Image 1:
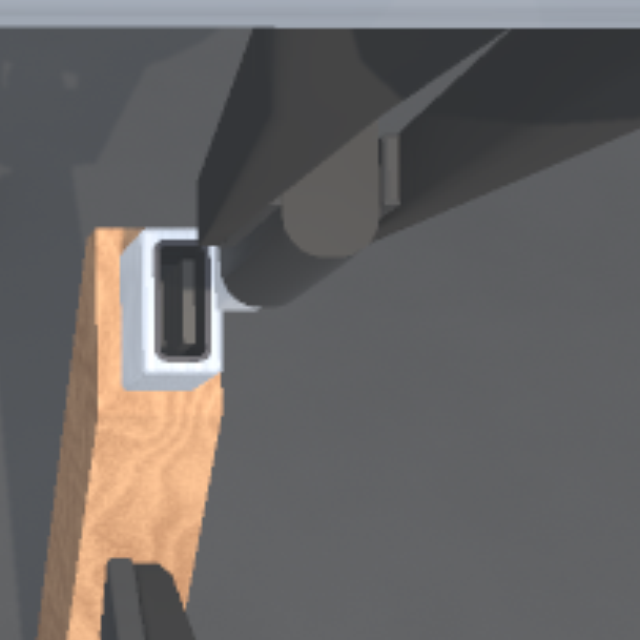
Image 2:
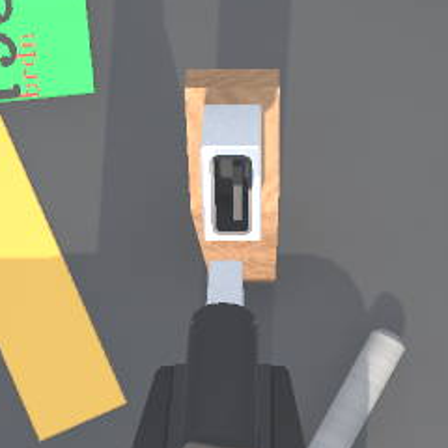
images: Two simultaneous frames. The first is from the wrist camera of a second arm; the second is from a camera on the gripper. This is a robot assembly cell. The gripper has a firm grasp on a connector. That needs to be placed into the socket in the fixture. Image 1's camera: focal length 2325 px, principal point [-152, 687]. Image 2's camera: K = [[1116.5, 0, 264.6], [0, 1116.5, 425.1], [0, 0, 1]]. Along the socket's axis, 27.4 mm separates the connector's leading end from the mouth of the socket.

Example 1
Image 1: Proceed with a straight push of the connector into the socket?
Yes. It's lined up and straight, so push it straight in.
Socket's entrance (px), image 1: [182, 300]
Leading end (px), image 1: [235, 253]
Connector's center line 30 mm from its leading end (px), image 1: [309, 188]
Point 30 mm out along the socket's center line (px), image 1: [241, 249]
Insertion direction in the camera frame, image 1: [-0.06, 0.01, 1.00]
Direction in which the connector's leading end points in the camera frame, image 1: [-0.06, 0.01, 1.00]
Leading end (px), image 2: [227, 296]
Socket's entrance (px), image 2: [231, 196]
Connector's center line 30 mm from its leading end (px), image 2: [220, 442]
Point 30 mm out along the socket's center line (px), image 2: [226, 308]
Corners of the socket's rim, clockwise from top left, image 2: [213, 159], [247, 159], [248, 231], [216, 231]
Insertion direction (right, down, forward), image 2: [0.00, -0.66, 0.75]
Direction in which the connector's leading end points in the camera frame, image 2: [0.00, -0.66, 0.75]
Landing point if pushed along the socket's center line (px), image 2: [231, 195]
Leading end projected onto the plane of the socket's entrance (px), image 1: [182, 299]
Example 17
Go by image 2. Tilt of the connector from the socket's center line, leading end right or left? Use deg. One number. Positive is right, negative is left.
0
